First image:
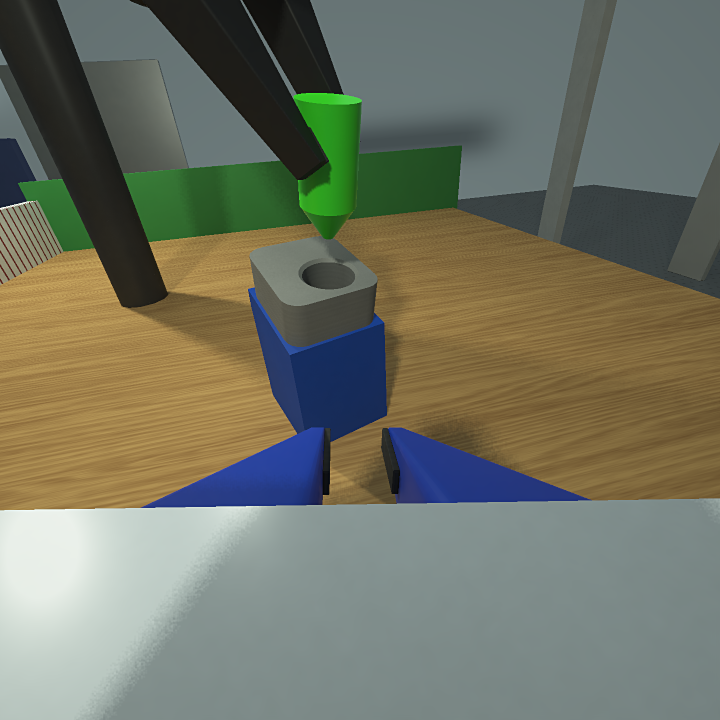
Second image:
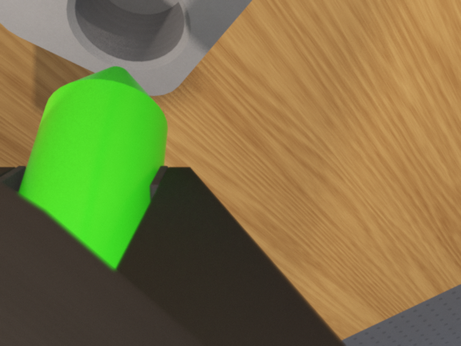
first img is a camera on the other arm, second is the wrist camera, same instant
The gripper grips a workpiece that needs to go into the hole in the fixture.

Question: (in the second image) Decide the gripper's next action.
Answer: It's lined up and straight, so push it straight in.
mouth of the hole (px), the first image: (328, 272)
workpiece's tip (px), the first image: (328, 236)
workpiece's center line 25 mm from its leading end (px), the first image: (328, 190)
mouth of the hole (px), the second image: (129, 23)
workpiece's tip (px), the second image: (117, 75)
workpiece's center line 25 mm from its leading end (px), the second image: (103, 146)
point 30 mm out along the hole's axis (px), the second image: (115, 94)
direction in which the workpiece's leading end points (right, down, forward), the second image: [0.00, -0.80, 0.60]
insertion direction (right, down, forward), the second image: [0.00, -0.80, 0.60]
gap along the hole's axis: 22.8 mm
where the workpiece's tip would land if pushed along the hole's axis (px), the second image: (128, 23)
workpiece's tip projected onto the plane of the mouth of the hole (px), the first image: (328, 272)
